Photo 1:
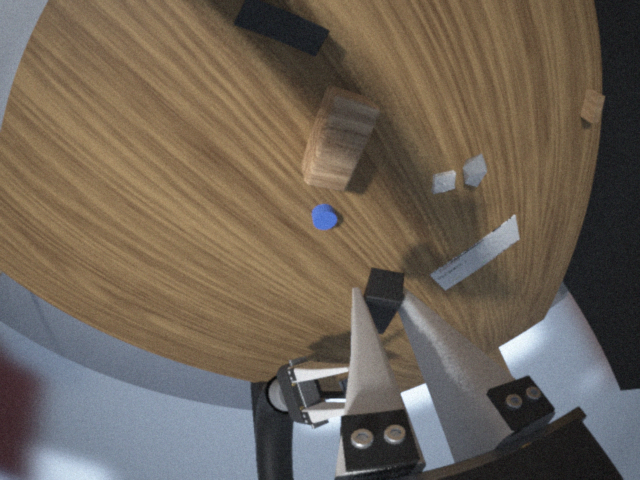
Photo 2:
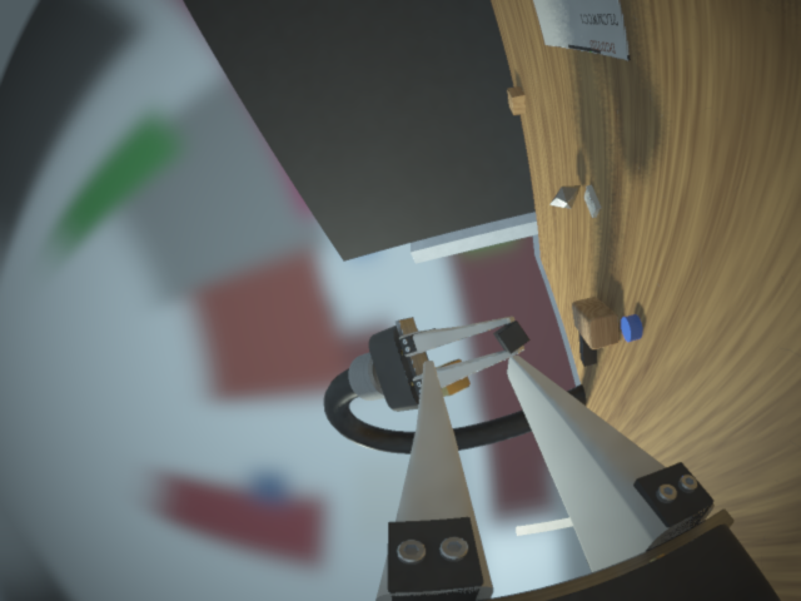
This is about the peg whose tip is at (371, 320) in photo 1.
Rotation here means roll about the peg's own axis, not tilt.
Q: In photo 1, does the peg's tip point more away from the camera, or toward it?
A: Away
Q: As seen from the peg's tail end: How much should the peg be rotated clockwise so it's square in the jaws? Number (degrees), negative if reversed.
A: -15
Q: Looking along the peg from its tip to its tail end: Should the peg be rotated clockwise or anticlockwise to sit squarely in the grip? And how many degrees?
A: Clockwise, 15°
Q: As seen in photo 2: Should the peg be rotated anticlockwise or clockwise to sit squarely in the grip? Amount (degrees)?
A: Clockwise, 15°
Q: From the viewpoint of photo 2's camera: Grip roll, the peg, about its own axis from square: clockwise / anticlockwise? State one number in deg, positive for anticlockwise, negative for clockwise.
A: 15
